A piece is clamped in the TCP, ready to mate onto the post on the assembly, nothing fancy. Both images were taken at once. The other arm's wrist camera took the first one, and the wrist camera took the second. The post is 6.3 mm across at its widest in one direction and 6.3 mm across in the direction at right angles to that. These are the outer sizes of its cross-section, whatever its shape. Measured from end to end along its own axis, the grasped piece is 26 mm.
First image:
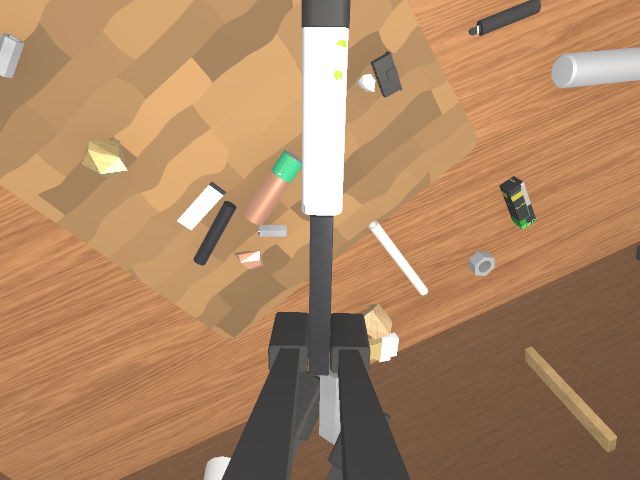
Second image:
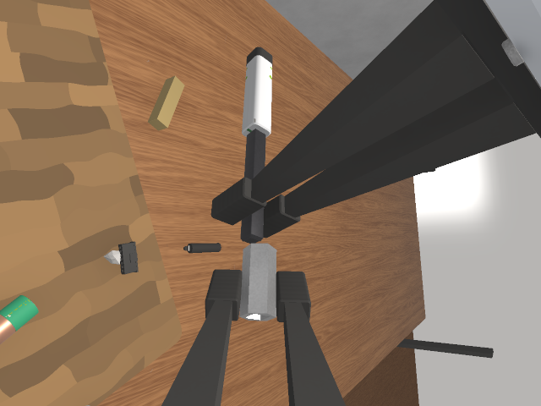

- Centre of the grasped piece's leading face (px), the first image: (339,366)
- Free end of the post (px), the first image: (318,371)
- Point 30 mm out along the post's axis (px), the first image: (317,445)
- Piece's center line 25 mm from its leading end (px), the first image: (337,428)
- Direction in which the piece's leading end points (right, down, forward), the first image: [0.01, -0.94, -0.34]
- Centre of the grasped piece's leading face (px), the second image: (259,248)
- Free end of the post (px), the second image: (251,241)
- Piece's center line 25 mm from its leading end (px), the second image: (257,314)
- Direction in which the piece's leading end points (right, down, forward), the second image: [0.02, -0.86, 0.51]
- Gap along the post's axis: 0.0 cm
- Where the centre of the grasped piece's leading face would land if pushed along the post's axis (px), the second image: (259,248)
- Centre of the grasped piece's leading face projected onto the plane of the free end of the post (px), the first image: (339,365)

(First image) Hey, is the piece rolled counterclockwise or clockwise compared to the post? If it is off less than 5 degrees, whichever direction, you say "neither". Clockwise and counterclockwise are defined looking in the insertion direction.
Counterclockwise

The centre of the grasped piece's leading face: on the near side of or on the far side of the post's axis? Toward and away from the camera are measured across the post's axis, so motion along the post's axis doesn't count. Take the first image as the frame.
Far side

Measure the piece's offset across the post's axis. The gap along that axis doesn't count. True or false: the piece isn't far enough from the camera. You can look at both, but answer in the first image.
False

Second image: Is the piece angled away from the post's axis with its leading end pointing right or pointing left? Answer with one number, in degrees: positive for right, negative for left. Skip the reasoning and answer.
0.0

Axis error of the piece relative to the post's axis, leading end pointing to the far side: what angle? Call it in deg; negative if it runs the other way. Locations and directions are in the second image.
-0.1
